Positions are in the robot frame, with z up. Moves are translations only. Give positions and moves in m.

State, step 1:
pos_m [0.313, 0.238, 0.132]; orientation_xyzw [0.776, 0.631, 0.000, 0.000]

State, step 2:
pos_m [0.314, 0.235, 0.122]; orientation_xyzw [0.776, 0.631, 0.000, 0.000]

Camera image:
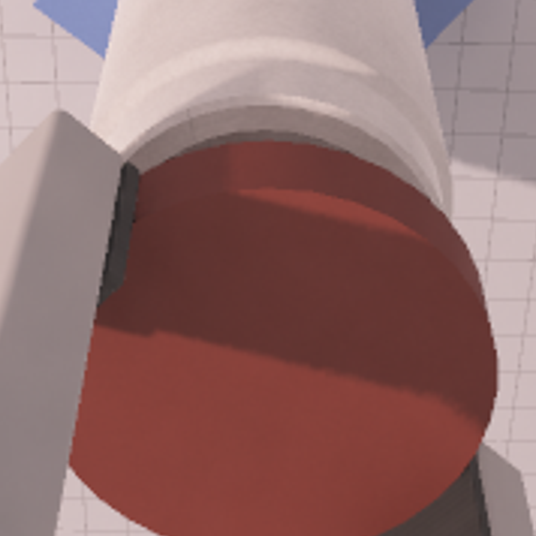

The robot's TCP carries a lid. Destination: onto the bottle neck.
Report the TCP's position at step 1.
[0.313, 0.238, 0.132]
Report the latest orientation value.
[0.776, 0.631, 0.000, 0.000]
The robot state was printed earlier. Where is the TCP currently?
[0.314, 0.235, 0.122]
